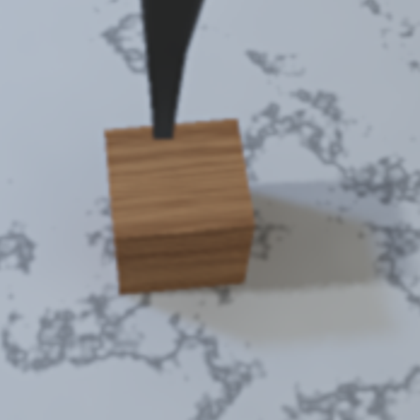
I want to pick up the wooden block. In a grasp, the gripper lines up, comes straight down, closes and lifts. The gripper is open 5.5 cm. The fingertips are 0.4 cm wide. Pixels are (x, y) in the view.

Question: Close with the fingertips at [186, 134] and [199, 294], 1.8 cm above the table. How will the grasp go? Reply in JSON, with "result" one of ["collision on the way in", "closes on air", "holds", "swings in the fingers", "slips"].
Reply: {"result": "holds"}
